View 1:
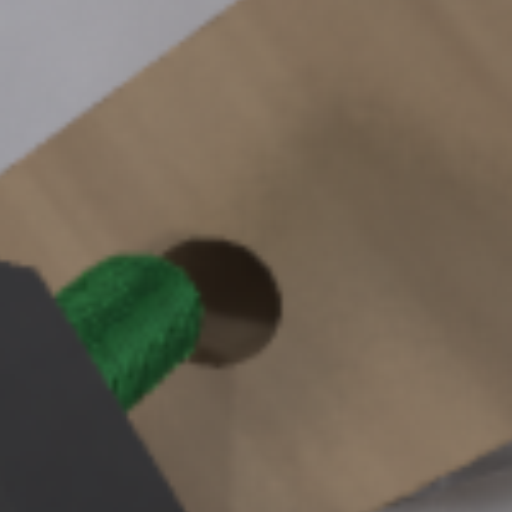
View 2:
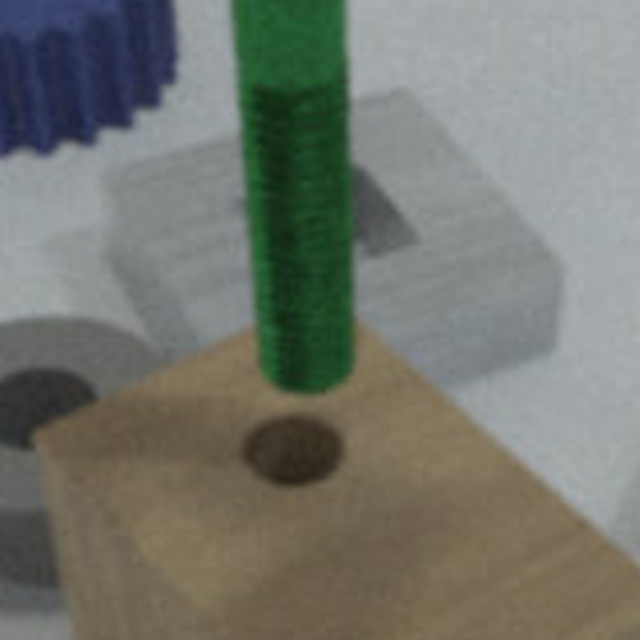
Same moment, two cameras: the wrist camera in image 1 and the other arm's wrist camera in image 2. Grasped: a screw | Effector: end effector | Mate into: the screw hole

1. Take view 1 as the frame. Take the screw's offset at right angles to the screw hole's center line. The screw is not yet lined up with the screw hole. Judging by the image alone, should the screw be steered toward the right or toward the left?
Toward the right

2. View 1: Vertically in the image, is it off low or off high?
High

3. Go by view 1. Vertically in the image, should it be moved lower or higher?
Lower

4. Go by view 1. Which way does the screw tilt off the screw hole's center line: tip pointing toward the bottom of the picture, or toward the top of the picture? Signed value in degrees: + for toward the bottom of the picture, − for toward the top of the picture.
-1

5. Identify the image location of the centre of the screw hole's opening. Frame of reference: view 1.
(211, 302)

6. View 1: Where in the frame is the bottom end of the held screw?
(138, 311)

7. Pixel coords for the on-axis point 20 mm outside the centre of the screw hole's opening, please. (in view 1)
(120, 371)

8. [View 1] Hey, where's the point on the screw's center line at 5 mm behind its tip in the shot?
(117, 329)

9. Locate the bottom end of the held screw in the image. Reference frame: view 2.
(307, 364)

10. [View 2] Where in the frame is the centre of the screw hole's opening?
(293, 450)

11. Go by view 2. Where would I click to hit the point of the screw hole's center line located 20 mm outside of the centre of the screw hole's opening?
(287, 298)

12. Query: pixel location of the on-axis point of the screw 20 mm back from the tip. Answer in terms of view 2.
(299, 203)

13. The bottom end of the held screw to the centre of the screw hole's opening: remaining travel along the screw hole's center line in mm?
10 mm

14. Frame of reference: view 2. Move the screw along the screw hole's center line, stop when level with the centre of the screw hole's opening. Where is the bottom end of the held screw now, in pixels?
(309, 434)

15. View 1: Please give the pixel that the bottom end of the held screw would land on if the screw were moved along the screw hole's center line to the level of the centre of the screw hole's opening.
(181, 281)
